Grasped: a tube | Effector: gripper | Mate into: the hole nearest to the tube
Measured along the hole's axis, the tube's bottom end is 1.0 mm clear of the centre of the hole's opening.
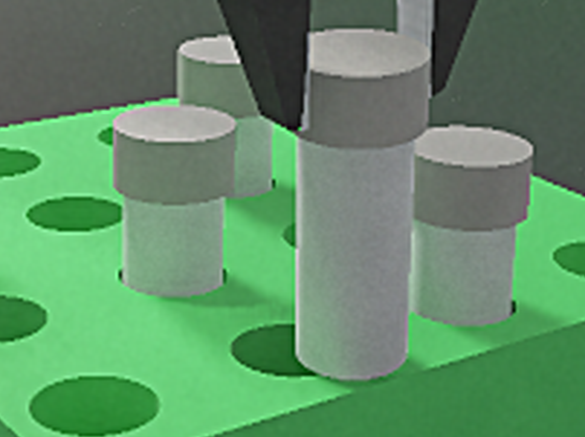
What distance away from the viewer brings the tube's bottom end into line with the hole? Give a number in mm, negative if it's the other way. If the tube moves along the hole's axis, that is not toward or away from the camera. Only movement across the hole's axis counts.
3.1

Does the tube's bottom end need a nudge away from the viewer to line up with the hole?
Yes

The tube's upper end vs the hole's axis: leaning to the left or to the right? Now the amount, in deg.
Left, 1.1°

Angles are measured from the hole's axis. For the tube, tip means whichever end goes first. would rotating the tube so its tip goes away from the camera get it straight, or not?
no
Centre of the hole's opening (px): (290, 349)
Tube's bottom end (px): (351, 354)
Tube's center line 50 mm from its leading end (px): (356, 126)
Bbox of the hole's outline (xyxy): [230, 324, 351, 376]
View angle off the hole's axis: 64.6°
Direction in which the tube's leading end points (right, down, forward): [0.00, 0.94, 0.34]
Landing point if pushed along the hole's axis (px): (351, 359)
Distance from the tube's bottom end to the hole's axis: 12.7 mm
